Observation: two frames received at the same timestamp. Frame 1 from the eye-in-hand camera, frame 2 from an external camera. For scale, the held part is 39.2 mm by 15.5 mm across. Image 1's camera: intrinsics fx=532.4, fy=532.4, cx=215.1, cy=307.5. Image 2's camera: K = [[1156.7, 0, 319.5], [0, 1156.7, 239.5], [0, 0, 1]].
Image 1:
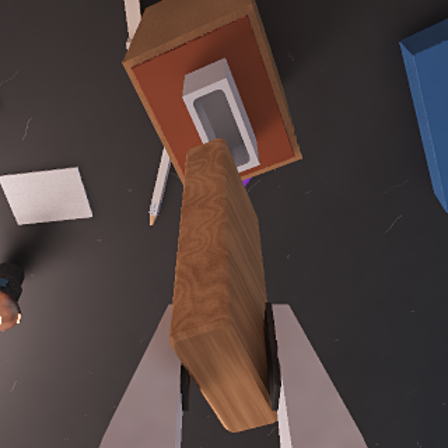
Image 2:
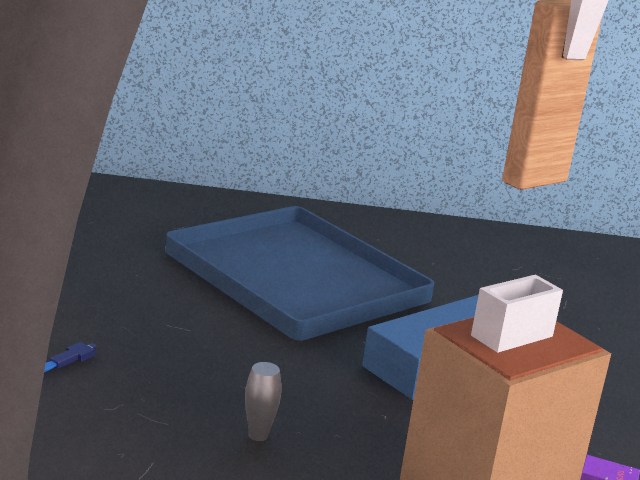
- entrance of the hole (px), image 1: (222, 132)
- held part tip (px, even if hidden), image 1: (223, 187)
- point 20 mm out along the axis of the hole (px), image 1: (222, 150)
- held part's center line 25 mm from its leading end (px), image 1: (224, 222)
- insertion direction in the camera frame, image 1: [0.00, -0.66, 0.75]
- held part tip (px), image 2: (534, 181)
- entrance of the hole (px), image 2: (521, 289)
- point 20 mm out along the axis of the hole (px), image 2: (528, 257)
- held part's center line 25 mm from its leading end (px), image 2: (543, 138)
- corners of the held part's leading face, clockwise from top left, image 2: (502, 181), (548, 173), (565, 181), (519, 190)
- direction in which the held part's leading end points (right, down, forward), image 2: [-0.11, 0.91, 0.39]
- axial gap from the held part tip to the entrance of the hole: 66.0 mm
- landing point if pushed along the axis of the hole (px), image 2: (512, 289)
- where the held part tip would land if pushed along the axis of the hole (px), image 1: (222, 120)

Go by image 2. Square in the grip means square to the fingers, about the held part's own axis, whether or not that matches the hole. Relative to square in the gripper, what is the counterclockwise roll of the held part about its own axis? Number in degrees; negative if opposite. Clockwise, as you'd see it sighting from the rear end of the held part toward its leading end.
22.5

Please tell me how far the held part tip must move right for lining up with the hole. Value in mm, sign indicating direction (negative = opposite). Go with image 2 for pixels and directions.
5.1

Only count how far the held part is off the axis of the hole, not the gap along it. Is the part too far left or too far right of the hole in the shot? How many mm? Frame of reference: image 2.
Left, 5.1 mm

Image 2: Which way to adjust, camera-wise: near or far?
Far.
